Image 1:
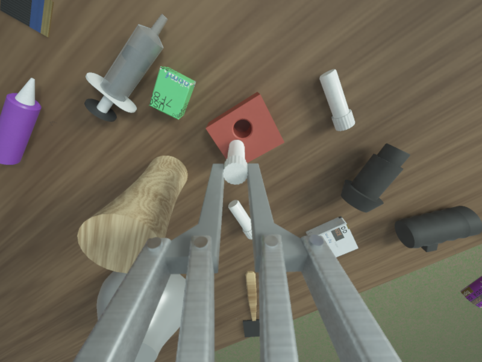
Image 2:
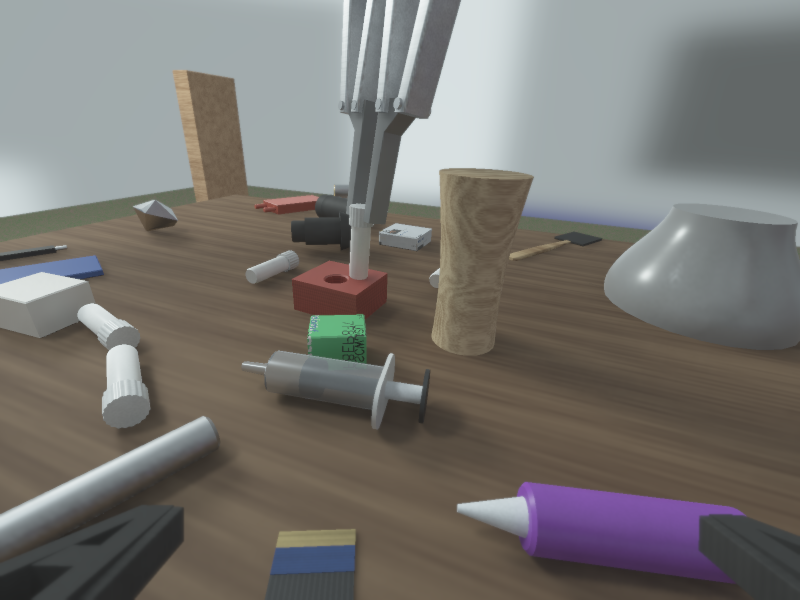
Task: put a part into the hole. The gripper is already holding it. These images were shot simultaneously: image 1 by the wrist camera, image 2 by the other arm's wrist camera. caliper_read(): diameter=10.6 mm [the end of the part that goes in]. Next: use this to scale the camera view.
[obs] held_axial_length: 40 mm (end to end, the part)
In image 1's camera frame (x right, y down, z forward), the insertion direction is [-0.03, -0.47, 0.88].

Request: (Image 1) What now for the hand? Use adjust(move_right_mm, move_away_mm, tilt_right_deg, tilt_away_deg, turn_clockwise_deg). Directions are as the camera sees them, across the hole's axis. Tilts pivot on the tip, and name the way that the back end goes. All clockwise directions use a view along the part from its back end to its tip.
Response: adjust(4.9, -11.7, 2, -2, 0)
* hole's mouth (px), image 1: (242, 129)
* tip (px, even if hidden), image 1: (236, 146)
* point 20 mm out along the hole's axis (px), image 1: (243, 137)
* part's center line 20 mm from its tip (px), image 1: (236, 158)
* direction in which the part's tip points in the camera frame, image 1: [0.00, -0.51, 0.86]
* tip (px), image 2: (358, 276)
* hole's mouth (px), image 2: (336, 278)
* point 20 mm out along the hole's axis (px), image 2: (335, 244)
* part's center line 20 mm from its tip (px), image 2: (360, 242)
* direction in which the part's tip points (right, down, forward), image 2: [-0.09, 0.91, 0.41]
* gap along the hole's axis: 0.4 mm
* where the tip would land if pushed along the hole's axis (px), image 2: (358, 277)
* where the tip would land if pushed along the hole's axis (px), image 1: (236, 146)
